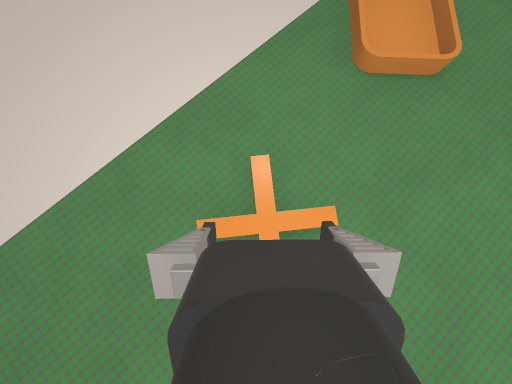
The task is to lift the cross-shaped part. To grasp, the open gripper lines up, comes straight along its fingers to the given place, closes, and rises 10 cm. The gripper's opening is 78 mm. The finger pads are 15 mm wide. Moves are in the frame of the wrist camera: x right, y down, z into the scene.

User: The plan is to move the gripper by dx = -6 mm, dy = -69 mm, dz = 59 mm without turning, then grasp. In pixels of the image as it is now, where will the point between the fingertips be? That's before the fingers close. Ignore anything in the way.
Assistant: [259, 154]

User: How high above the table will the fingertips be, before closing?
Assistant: 19 mm

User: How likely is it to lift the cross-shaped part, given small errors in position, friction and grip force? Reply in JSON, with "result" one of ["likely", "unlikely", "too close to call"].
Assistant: {"result": "too close to call"}

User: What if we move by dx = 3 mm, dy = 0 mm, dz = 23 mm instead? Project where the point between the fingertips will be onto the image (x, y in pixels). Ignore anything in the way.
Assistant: [270, 226]

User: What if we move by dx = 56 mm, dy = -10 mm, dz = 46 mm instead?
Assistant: [323, 211]

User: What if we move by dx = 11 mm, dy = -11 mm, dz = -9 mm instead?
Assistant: [285, 218]

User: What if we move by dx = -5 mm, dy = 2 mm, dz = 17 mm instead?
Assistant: [261, 230]

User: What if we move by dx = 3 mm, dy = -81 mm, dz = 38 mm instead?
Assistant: [269, 137]

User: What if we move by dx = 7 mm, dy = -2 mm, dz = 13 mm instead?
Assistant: [276, 226]

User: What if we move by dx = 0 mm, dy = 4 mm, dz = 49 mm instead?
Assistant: [265, 226]

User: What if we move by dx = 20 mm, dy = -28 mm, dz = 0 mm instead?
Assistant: [294, 194]
